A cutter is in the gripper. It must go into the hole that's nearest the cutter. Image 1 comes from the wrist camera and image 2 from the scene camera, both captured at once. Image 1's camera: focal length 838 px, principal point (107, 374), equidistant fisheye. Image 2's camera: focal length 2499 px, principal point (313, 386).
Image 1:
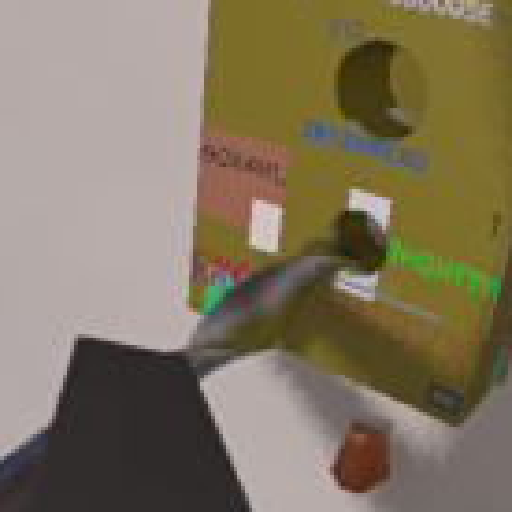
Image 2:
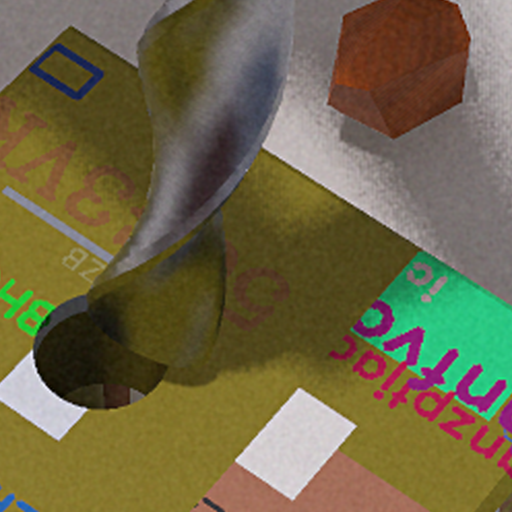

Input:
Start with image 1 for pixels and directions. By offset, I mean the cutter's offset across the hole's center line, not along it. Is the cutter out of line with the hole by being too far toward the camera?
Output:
No
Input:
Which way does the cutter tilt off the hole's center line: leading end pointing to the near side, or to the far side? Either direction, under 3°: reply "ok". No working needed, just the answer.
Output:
near side
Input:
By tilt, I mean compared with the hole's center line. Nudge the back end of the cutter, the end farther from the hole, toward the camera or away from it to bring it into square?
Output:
Toward the camera
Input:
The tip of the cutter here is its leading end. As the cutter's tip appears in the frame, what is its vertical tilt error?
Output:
Tip tilted up
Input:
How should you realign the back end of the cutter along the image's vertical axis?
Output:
Tilt it up
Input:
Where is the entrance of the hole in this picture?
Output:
(357, 243)
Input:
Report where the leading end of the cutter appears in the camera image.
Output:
(329, 254)
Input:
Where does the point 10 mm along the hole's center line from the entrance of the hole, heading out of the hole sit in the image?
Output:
(332, 257)
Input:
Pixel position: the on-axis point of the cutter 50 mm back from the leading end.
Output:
(149, 400)
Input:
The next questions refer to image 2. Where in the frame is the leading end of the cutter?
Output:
(148, 332)
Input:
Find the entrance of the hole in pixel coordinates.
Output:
(102, 350)
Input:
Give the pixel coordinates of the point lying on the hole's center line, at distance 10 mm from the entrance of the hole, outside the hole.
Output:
(100, 293)
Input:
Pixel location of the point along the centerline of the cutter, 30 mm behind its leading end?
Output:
(201, 107)
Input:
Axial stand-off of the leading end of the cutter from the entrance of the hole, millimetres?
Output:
3.7 mm
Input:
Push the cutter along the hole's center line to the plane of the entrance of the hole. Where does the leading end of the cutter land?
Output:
(148, 353)
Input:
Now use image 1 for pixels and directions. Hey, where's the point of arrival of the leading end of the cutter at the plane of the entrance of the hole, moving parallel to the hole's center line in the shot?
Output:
(338, 249)
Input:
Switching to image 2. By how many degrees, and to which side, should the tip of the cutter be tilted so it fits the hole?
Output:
9° to the right
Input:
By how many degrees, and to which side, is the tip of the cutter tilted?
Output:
9° to the left
